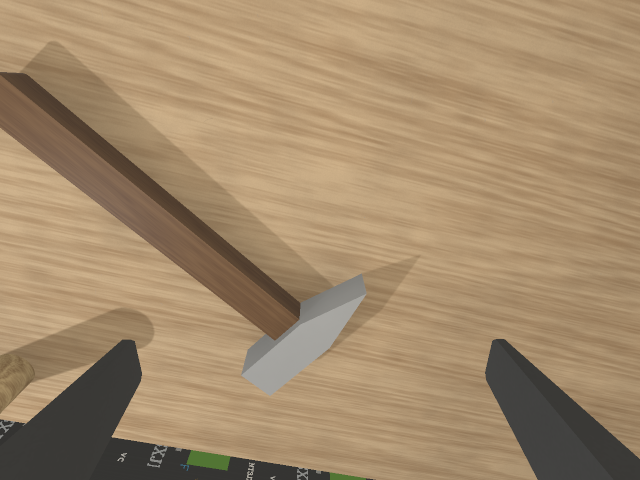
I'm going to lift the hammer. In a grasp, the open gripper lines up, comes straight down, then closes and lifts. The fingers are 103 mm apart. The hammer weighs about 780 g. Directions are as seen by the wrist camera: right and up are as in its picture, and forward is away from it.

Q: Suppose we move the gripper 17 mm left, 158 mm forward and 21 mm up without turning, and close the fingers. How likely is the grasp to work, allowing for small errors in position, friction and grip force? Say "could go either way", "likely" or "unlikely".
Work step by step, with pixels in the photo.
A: Open fingertips: [223, 257] and [365, 258]
Their height above the table: 16 mm
Way in: a finger hits the hammer at [219, 254].
Answer: unlikely

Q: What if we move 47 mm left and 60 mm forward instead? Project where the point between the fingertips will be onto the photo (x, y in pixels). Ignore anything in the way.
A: [213, 315]

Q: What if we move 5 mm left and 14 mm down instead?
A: [298, 404]

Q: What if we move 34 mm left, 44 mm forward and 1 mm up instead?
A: [234, 321]

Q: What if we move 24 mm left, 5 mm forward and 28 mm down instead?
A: [236, 442]
